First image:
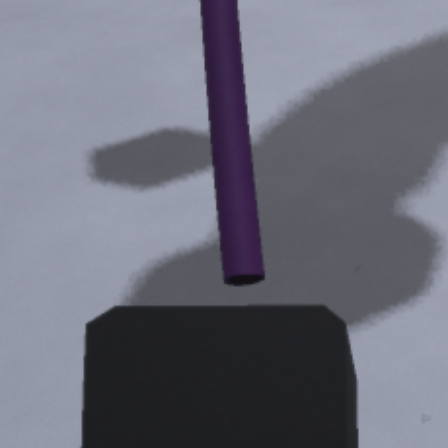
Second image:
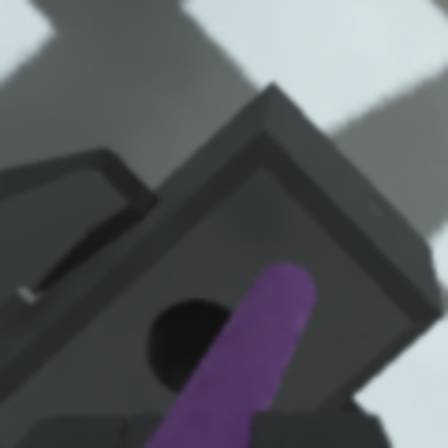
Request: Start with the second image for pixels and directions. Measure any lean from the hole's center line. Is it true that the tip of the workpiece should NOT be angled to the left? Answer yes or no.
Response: no

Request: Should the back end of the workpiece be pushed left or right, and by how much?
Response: Right, 5°

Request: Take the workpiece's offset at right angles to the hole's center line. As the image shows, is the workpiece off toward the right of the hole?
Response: Yes

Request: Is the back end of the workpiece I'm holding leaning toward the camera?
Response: Yes.

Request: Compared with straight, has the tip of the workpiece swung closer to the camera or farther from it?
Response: farther

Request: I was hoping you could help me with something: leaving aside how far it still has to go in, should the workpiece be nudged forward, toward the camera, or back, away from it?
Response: back
